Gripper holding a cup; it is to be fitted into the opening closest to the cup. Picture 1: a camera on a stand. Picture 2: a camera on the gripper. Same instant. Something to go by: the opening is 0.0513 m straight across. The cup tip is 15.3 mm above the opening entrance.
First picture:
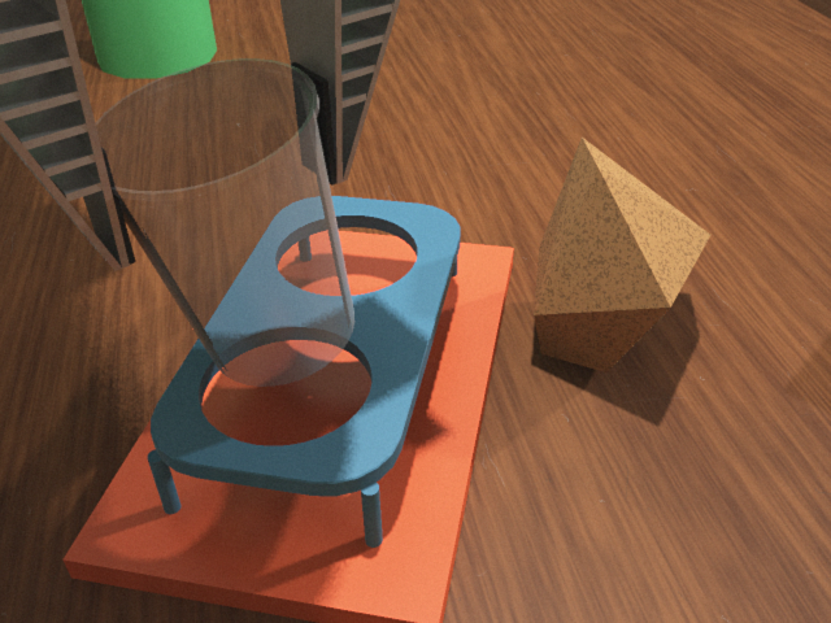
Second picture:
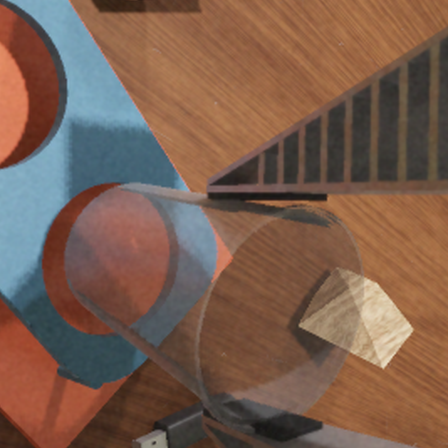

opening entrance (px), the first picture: (286, 381)
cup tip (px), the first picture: (282, 329)
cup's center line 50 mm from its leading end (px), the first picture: (228, 192)
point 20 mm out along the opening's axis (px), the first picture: (277, 330)
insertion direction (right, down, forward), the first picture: [0.02, 0.78, 0.62]
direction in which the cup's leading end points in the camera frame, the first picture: [0.16, 0.70, 0.69]
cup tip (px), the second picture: (129, 251)
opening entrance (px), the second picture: (116, 259)
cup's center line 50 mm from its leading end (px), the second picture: (232, 295)
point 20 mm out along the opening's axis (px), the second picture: (150, 263)
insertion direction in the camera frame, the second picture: [-0.72, -0.01, 0.69]
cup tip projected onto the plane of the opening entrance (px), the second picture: (103, 248)
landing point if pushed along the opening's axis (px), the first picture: (288, 368)

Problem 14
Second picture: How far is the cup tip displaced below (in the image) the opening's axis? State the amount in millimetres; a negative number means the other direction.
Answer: -3.1

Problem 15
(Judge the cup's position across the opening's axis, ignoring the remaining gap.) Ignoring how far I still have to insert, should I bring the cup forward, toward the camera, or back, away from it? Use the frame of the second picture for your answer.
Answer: I should bring it back.

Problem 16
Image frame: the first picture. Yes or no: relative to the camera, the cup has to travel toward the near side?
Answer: Yes

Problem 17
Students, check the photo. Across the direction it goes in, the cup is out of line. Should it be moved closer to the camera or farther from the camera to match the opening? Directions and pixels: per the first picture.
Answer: Closer
